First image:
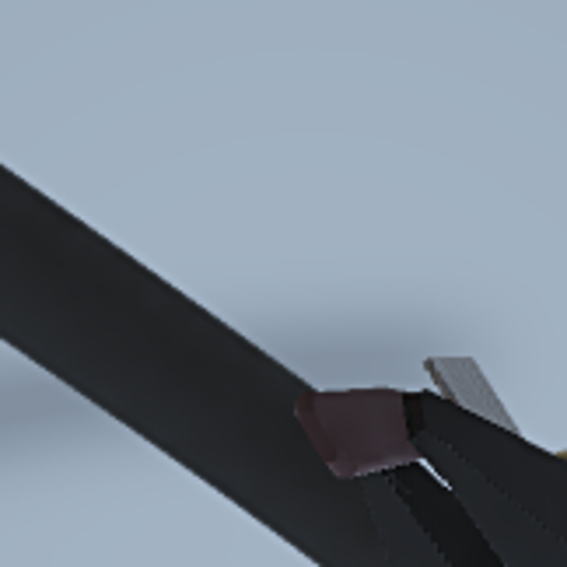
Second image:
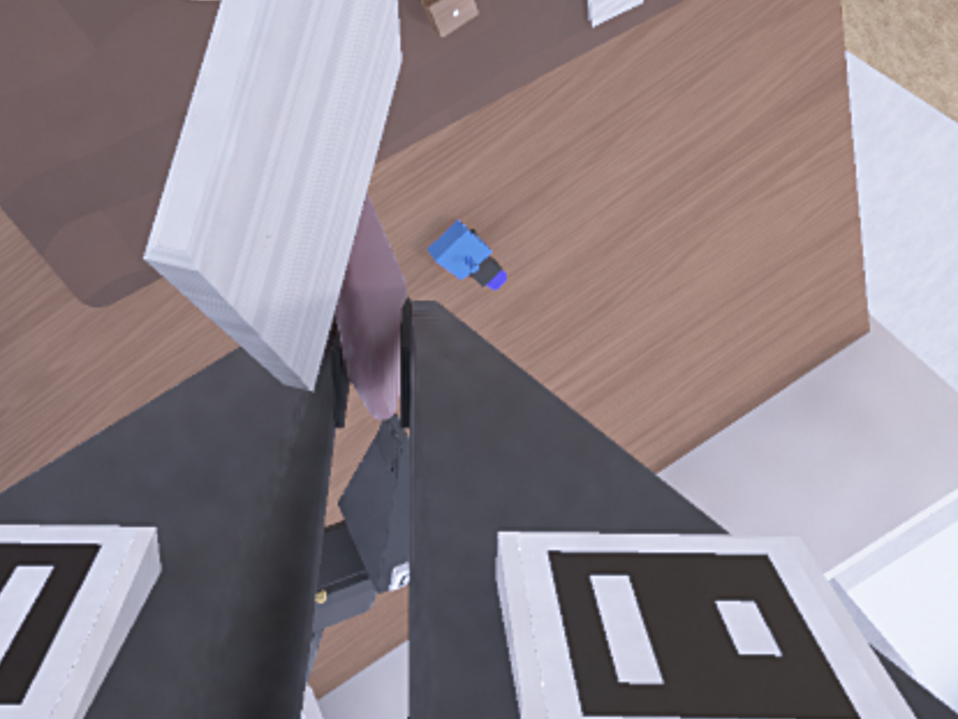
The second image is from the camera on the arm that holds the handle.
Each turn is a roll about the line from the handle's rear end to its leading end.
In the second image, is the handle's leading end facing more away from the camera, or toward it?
Away
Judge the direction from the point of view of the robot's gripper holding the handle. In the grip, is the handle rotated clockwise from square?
Yes
